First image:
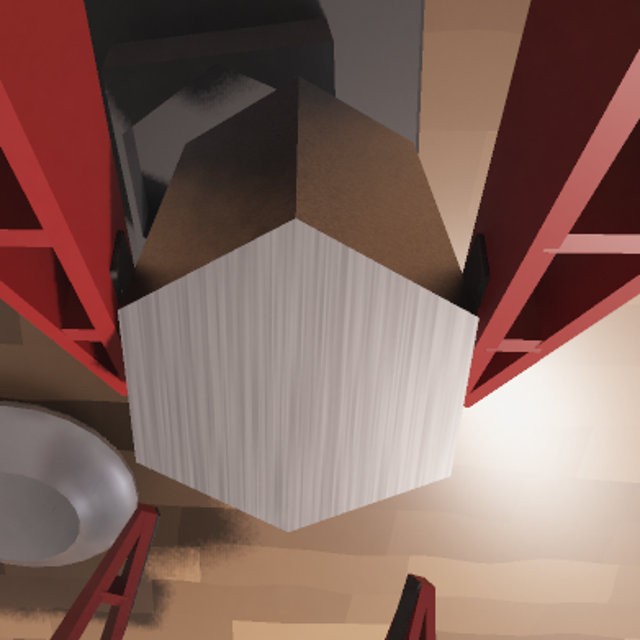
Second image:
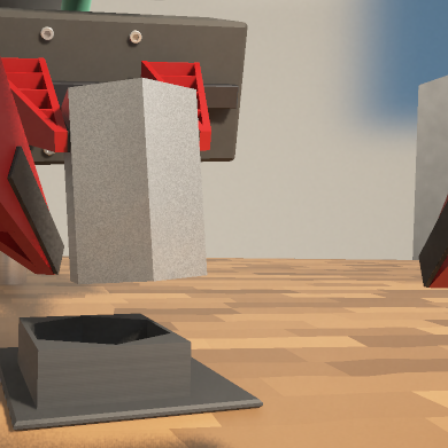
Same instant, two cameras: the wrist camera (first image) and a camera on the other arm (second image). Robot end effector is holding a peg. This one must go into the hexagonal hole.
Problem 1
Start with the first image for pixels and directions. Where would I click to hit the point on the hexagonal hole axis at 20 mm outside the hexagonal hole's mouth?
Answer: (228, 232)

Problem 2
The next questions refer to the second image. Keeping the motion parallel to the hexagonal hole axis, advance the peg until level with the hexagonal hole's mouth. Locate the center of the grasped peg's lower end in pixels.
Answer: (135, 326)

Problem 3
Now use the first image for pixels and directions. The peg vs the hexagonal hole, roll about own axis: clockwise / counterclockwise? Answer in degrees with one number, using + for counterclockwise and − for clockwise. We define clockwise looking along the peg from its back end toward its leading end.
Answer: -4.7

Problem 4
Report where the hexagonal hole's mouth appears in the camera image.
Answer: (230, 178)

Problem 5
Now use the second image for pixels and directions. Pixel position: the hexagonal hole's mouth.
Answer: (97, 328)

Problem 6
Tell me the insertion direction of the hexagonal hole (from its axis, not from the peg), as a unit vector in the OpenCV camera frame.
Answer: [-0.03, 1.00, 0.02]

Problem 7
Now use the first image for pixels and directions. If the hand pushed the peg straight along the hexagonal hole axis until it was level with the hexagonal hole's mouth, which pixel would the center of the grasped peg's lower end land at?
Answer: (291, 168)

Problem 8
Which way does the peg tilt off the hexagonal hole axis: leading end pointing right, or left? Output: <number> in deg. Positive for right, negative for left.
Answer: 3.6

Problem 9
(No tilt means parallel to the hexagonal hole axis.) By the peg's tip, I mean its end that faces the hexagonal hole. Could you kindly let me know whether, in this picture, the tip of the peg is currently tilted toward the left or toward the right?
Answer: The tip is tilted toward the right.

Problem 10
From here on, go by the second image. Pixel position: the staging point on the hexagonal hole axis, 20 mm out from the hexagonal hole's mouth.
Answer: (99, 257)

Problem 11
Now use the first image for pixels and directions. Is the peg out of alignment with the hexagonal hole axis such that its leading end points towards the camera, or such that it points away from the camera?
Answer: away

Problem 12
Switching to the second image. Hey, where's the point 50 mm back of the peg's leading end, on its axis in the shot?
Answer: (127, 105)

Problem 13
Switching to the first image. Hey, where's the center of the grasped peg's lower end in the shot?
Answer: (296, 204)

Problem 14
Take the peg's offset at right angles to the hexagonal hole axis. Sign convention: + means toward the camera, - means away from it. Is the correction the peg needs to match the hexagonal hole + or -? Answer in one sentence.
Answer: The correction is -.

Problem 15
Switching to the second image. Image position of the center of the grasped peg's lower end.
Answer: (136, 278)

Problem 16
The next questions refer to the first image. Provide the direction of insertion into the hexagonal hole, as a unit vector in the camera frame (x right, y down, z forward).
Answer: [0.04, -0.60, 0.80]

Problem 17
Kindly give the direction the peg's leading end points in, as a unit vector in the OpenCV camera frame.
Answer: [0.11, -0.54, 0.84]

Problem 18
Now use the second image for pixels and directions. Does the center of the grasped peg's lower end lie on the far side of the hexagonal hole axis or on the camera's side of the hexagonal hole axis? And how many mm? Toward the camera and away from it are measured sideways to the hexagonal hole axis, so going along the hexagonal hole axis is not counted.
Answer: far side, 3.6 mm
